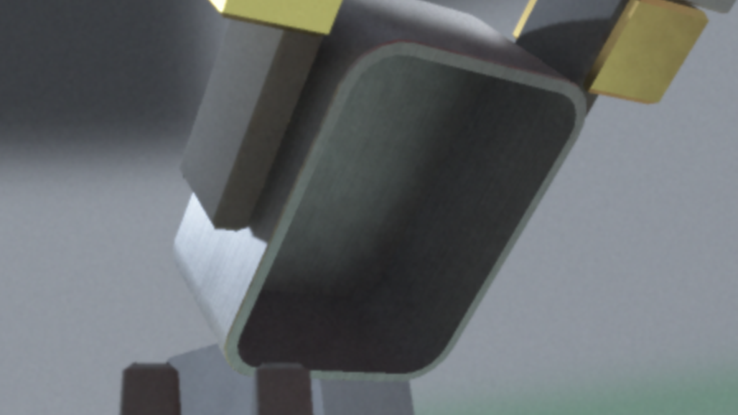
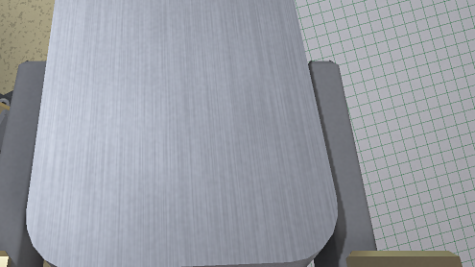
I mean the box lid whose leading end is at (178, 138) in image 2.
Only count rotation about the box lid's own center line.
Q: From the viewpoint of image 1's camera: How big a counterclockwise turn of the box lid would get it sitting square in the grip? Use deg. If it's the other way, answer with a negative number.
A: 2
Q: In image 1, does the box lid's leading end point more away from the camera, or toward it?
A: Toward
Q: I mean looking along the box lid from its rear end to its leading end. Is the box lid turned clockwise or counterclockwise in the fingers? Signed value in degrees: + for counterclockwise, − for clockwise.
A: 2
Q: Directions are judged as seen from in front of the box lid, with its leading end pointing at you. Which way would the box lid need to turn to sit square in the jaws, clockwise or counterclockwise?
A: Counterclockwise
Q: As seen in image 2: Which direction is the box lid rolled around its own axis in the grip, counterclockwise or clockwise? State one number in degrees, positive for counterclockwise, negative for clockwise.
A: 2
